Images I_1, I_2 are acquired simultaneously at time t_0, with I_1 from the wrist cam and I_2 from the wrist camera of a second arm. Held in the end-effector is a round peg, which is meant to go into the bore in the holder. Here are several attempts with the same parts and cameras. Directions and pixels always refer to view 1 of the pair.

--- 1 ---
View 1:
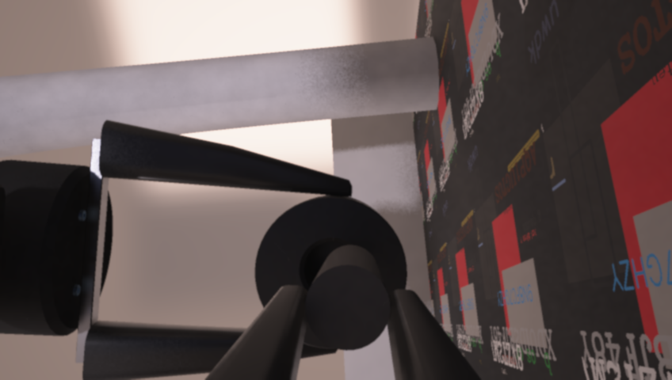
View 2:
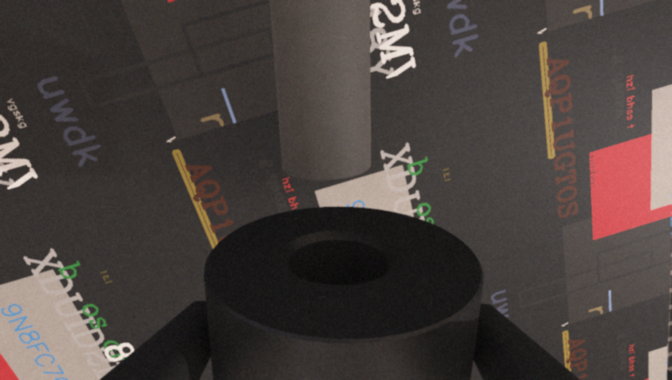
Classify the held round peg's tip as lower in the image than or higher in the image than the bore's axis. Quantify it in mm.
higher, 2.8 mm
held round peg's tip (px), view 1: (350, 272)
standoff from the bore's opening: 21.7 mm

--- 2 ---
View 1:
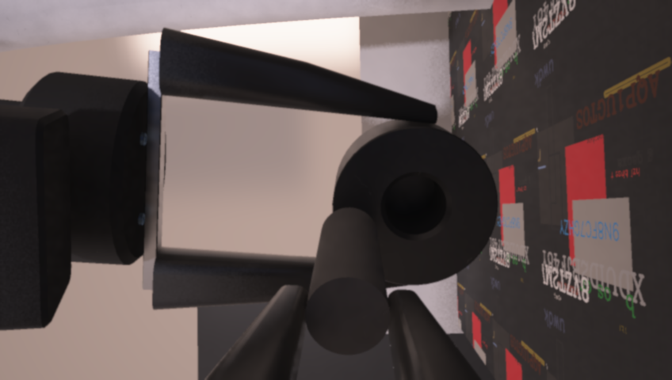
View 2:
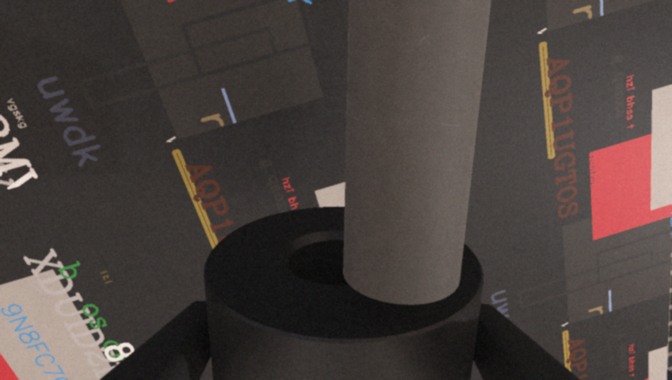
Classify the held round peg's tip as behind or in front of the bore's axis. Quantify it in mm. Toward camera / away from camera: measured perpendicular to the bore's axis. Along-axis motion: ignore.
behind, 2.8 mm
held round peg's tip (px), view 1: (349, 234)
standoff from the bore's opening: 10.3 mm
